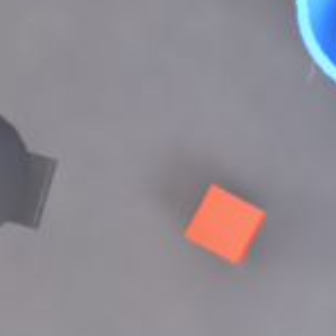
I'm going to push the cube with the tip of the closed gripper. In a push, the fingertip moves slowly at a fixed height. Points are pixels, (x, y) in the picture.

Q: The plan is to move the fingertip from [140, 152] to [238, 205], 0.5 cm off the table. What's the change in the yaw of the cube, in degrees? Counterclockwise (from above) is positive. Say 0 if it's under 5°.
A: -61
